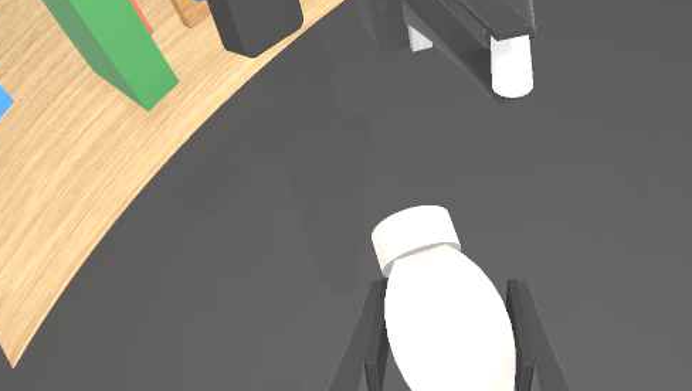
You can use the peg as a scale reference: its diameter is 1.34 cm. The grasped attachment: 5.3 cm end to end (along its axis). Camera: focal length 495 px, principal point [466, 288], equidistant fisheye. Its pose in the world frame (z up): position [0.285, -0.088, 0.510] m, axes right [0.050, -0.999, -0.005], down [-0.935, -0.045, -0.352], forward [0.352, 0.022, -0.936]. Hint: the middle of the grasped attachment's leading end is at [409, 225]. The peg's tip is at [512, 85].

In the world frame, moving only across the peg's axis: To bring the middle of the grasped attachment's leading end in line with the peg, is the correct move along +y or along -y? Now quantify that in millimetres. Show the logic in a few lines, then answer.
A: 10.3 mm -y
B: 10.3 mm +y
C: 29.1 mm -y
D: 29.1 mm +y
Move right ≈ 29.2 mm, along [0.05, -1.00, 0.00]
Move farther from the camera ≈ 13.2 mm, along [0.11, 0.01, -0.99]
y: 29.2 × -1.0 + 13.2 × 0.01 = -29.1 mm
So: C
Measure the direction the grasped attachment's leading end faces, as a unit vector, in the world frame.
[0.92, 0.38, 0.09]
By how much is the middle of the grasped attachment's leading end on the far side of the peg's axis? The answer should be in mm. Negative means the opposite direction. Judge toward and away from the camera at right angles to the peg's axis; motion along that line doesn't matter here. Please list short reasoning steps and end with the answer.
Leading end at [409, 225], peg at [512, 85]
Gap along the axis ≈ 55.0 mm
Pushed straight on, it lands at [419, 59]
Its miss has a component of 26.0 px closer to the camera
Scale that way ≈ 1.97 px/mm
Offset = 26.0 / 1.97 = 13.2 mm
So: -13.2
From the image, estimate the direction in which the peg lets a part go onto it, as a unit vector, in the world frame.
[0.99, 0.05, 0.11]
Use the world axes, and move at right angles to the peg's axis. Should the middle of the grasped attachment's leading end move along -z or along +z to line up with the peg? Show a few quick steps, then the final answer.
Move right ≈ 29.2 mm, along [0.05, -1.00, 0.00]
Move farther from the camera ≈ 13.2 mm, along [0.11, 0.01, -0.99]
z: 29.2 × 0.0 + 13.2 × -0.99 = -13.1 mm
So: -z
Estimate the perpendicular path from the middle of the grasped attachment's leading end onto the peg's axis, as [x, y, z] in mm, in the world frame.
[2.8, -29.1, -13.2]
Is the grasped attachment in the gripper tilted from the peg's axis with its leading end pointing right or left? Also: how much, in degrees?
19° left
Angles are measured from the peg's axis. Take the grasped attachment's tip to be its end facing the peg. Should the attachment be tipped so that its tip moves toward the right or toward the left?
Its tip should move toward the right.
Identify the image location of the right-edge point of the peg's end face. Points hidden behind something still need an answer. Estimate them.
[533, 86]
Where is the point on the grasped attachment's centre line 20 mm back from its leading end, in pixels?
[434, 297]
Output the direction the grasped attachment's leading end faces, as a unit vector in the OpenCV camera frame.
[-0.33, -0.91, 0.25]
